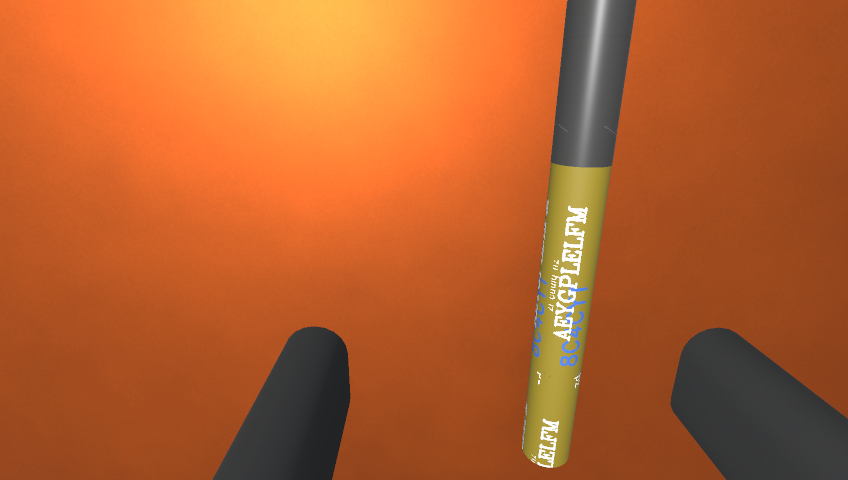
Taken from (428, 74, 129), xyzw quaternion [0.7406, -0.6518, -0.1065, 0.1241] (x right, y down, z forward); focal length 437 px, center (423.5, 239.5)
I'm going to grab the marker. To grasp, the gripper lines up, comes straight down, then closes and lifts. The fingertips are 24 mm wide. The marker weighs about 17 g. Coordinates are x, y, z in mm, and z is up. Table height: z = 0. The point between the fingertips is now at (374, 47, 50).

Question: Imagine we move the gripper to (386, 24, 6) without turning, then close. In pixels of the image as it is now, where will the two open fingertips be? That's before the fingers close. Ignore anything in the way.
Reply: (452, 258) and (679, 259)

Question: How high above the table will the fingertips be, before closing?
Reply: 6 mm

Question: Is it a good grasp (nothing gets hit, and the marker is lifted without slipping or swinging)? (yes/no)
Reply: yes
